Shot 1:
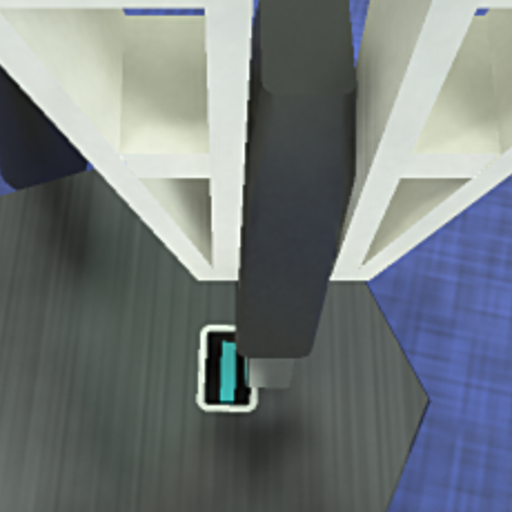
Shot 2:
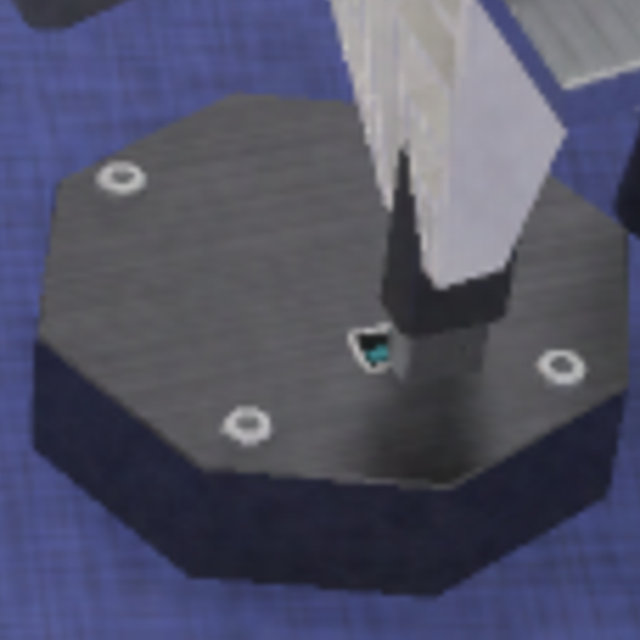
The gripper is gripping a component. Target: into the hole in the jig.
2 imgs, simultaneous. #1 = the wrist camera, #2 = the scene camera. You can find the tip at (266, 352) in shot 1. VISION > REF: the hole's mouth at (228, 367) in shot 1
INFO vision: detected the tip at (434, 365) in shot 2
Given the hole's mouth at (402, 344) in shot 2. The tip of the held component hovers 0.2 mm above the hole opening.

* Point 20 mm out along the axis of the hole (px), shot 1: (230, 255)
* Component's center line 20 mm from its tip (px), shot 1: (281, 235)
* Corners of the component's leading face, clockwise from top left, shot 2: (385, 358), (465, 342), (484, 371), (403, 388)
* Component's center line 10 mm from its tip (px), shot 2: (443, 302)
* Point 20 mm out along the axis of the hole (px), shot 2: (419, 217)
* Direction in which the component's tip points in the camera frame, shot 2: [-0.05, 0.67, 0.74]
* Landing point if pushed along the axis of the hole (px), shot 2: (434, 366)
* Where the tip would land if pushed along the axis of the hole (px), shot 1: (266, 353)
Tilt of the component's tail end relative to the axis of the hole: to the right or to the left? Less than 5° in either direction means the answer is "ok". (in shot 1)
ok
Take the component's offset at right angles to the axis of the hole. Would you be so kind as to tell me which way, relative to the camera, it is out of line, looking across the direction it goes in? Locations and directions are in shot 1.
Away from the camera
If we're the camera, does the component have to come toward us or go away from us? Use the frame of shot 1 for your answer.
toward us
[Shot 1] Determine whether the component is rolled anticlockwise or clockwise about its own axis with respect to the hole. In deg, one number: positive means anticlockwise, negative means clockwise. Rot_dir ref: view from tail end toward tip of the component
2
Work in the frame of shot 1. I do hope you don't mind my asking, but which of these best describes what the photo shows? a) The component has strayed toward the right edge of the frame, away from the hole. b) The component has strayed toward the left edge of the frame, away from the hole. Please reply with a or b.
a
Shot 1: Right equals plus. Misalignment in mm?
4.7 mm
